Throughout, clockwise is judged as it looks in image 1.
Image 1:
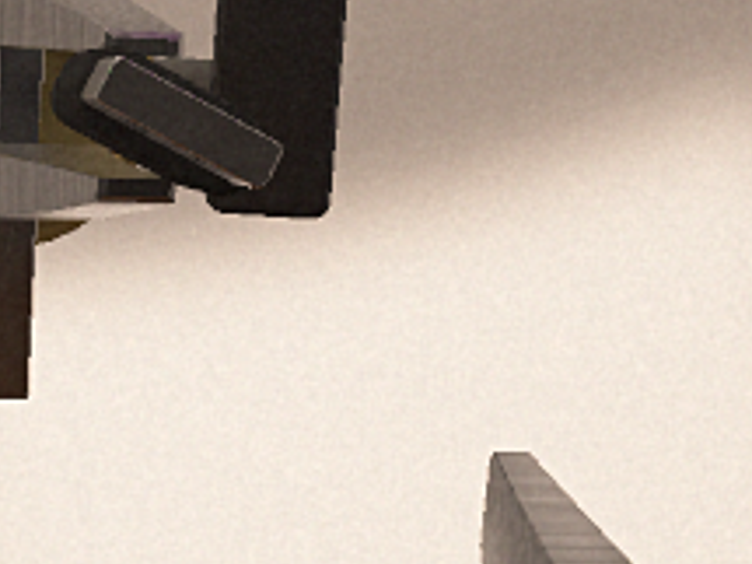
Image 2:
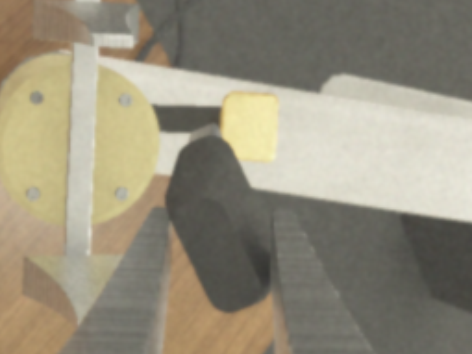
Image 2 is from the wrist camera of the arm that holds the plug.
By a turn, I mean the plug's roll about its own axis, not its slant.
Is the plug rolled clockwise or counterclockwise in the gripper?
Clockwise
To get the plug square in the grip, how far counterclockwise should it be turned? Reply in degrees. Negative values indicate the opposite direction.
26
